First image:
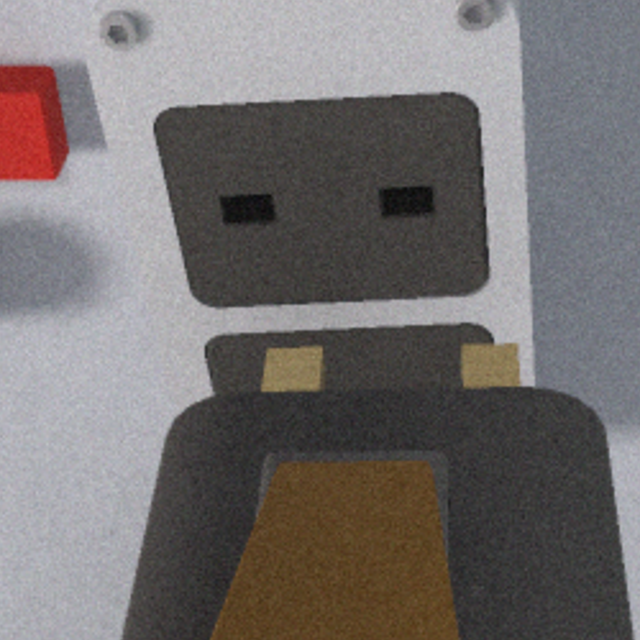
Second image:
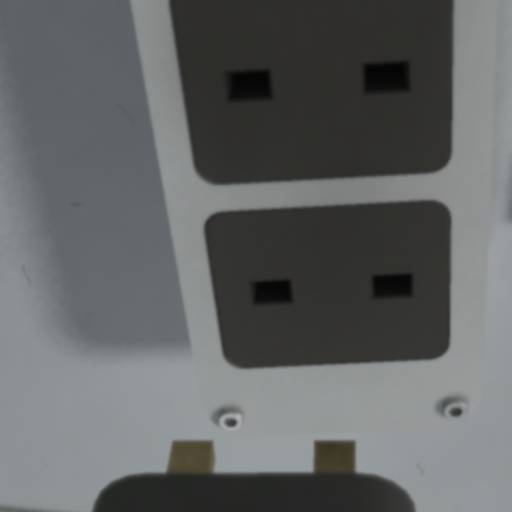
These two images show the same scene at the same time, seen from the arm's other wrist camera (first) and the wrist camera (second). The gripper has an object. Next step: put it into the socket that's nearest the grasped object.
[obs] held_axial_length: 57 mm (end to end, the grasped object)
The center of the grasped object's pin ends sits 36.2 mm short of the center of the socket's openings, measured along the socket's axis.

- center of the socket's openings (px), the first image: (328,206)
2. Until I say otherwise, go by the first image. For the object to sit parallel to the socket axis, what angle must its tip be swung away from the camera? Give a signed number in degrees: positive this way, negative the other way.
0
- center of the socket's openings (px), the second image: (331,289)
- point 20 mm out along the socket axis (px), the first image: (315,301)
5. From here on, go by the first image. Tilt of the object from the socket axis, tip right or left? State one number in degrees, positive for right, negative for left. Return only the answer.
-1
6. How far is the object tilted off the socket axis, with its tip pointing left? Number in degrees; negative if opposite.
+1
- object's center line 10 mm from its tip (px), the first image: (390,418)
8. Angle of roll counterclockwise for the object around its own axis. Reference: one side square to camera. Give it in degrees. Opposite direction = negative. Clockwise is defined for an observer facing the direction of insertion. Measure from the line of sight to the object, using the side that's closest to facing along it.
+4
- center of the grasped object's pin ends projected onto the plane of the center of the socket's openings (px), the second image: (274,314)
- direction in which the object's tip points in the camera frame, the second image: [0.01, -0.59, 0.81]
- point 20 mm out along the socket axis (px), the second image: (331,356)
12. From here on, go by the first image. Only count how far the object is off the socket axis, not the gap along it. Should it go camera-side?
No.
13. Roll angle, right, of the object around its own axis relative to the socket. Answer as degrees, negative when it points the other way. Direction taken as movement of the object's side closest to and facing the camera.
+3
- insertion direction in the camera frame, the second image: [0.00, -0.59, 0.81]
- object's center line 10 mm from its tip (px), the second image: (260,493)
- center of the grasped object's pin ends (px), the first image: (393,355)
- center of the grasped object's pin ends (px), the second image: (264,447)
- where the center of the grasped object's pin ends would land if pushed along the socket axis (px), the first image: (403,173)
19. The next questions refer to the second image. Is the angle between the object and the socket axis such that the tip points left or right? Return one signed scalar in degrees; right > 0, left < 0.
+1
